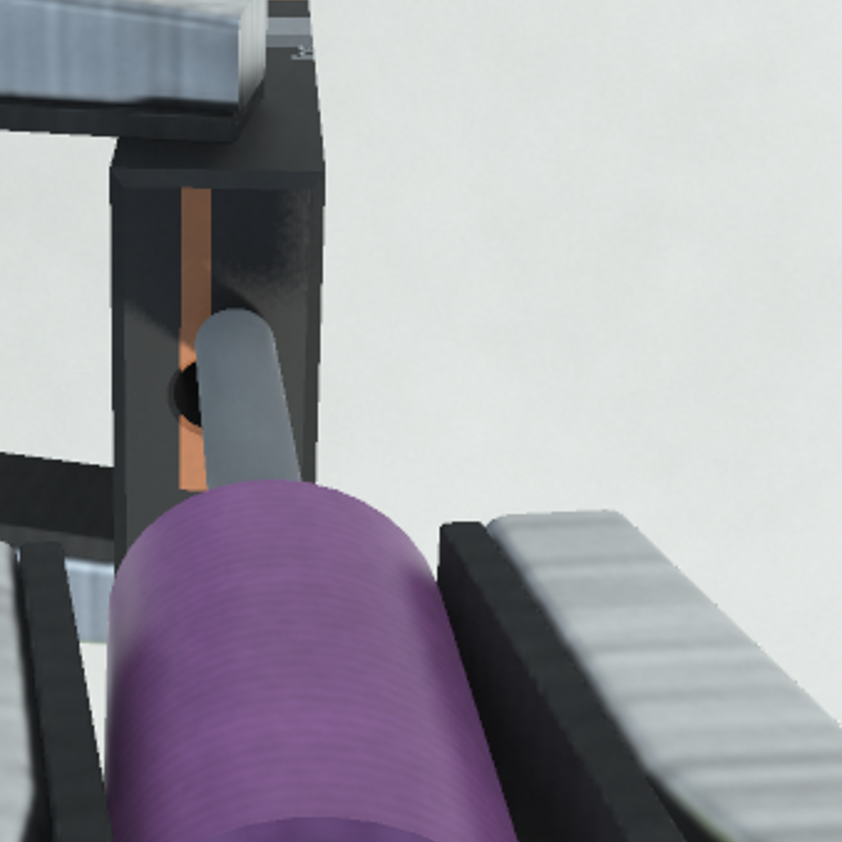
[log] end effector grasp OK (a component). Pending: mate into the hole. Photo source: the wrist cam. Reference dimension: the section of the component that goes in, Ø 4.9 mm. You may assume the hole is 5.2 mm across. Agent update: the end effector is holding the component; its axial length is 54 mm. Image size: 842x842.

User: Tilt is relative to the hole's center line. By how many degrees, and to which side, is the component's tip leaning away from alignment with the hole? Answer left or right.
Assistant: 4 degrees, left
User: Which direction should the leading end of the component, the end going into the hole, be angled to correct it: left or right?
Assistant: right
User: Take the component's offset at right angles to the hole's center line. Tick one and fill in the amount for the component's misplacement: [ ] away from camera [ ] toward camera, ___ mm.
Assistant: Toward camera, 4.5 mm
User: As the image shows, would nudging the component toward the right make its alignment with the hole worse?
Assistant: Yes
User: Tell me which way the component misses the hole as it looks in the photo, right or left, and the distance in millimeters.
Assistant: Right, 1.1 millimeters
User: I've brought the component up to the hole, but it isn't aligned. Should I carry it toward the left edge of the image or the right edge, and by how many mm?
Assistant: The left edge, 1.1 mm
